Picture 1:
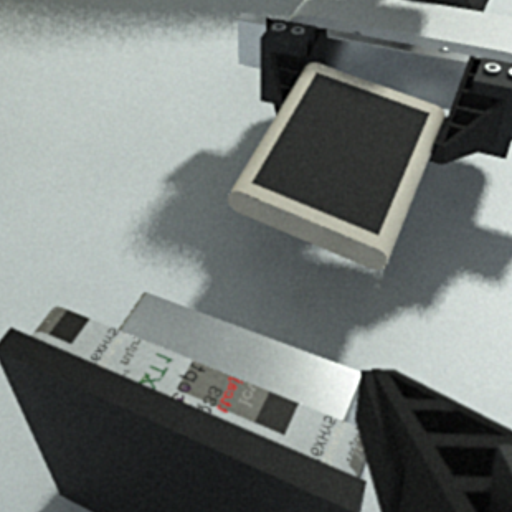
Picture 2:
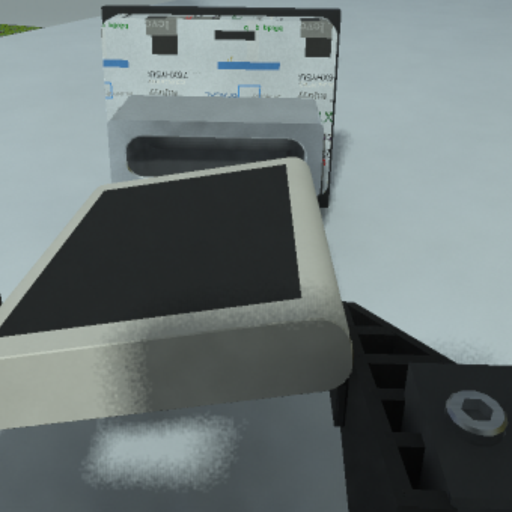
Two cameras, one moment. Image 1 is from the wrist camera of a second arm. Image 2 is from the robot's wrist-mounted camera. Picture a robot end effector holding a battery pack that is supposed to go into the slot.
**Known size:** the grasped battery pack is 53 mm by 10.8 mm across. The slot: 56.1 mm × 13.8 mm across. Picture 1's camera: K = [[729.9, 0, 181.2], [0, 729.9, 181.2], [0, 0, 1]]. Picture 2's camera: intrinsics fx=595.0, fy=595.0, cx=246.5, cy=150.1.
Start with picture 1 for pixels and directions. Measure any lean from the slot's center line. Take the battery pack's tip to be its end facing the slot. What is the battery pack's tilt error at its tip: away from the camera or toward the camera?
The tip is off by 4° away from the camera.

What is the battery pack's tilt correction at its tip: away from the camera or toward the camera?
The tip needs 4° toward the camera.

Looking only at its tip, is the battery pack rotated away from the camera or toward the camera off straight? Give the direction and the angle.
Away from the camera, 4°

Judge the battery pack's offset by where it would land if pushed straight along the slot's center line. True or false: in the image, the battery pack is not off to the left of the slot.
False

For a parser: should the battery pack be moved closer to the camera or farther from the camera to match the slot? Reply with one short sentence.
It should be moved farther from the camera.

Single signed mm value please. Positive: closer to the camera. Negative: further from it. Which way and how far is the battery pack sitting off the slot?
8
